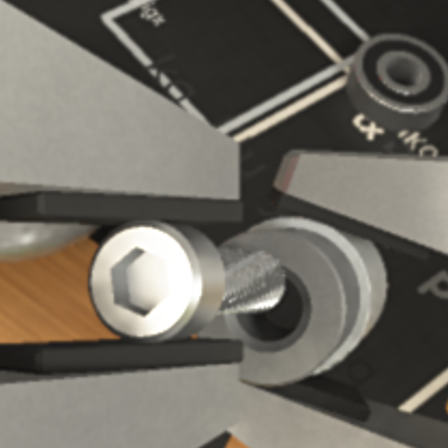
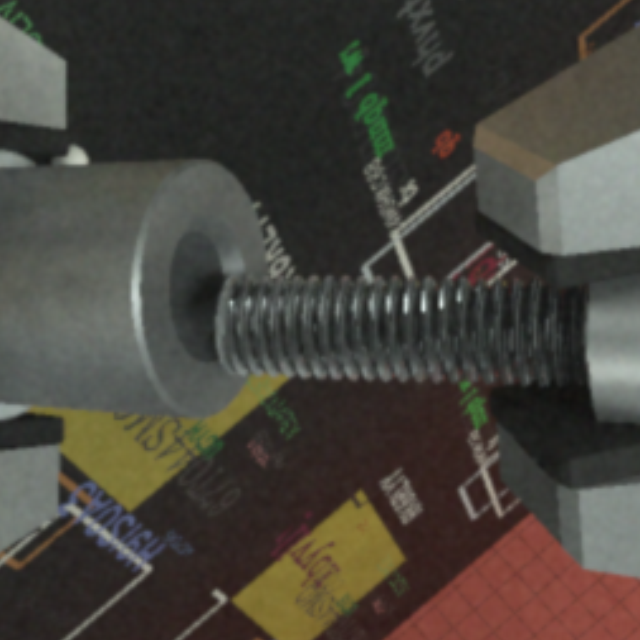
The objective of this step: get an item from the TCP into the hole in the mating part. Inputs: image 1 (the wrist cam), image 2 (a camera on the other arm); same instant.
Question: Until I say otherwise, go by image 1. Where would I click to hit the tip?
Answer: [257, 280]

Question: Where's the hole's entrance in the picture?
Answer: [267, 308]

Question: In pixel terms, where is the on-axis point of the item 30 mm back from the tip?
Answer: [161, 281]

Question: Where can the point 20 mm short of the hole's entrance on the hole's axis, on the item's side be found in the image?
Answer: [236, 322]

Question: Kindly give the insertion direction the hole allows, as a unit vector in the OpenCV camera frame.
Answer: [0.14, 0.02, 0.99]

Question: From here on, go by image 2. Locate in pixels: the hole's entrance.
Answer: [208, 288]

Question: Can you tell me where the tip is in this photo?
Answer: [231, 325]

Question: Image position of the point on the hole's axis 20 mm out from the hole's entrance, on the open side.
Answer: [453, 292]

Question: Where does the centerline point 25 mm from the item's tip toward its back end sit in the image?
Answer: [558, 332]

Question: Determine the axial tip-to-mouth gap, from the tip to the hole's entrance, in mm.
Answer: 0.7 mm

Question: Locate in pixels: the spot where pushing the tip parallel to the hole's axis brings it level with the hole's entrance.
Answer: [223, 324]

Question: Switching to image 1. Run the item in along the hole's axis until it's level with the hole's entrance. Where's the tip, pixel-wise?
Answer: [258, 280]

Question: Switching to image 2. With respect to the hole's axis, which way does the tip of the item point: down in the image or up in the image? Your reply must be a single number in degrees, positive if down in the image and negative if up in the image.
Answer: +0.5

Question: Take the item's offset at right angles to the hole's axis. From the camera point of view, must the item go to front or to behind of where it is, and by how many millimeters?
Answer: To front, 2.3 mm

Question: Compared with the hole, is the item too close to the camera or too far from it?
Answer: Too far

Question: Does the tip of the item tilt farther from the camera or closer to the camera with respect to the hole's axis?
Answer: closer

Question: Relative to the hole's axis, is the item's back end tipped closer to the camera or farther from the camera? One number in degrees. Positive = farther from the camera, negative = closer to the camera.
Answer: +9.4

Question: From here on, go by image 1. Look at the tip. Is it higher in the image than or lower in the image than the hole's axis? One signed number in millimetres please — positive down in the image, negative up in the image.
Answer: -3.5

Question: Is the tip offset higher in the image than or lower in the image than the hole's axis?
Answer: higher
